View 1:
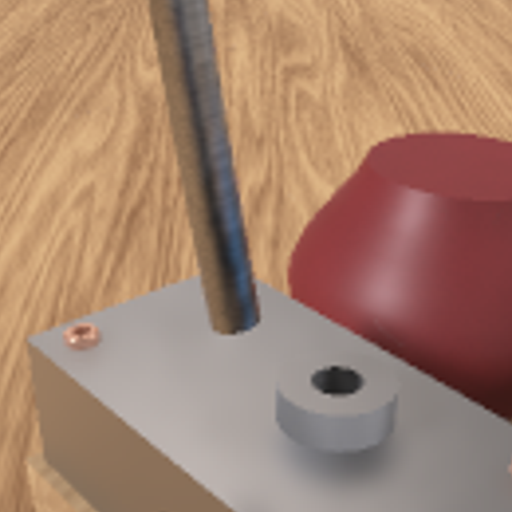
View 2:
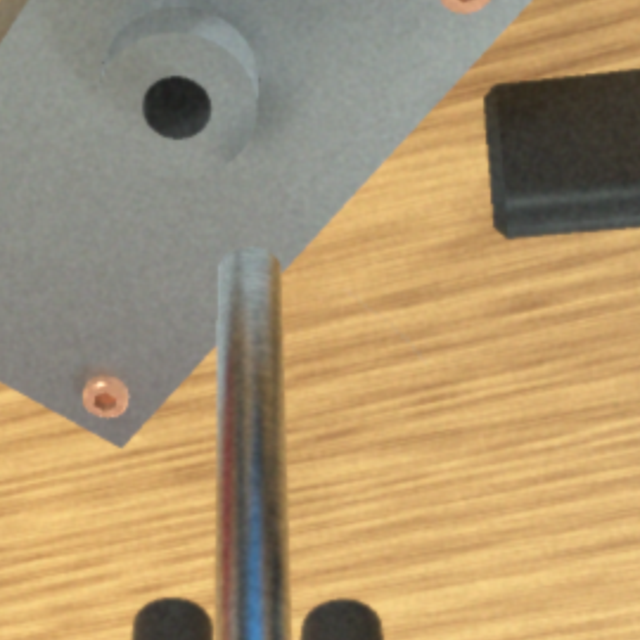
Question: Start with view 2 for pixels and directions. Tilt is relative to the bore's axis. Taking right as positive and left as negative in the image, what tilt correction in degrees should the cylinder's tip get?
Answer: 3°

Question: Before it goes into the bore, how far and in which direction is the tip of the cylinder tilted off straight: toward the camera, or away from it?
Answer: 8° toward the camera

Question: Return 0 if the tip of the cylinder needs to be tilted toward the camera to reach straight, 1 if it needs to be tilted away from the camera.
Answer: 1

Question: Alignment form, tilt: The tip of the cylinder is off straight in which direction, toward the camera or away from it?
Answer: The tip is off straight by 8° toward the camera.

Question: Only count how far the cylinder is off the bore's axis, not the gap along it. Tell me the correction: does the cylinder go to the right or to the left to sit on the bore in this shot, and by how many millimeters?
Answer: To the left, 7.3 millimeters

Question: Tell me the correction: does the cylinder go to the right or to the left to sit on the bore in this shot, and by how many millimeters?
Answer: To the left, 7.3 millimeters

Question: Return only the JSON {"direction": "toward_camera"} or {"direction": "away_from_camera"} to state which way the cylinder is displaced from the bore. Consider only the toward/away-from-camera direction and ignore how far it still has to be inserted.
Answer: {"direction": "away_from_camera"}

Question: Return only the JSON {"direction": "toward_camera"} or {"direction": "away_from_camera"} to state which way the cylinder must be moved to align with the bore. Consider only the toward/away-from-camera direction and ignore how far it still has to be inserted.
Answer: {"direction": "toward_camera"}
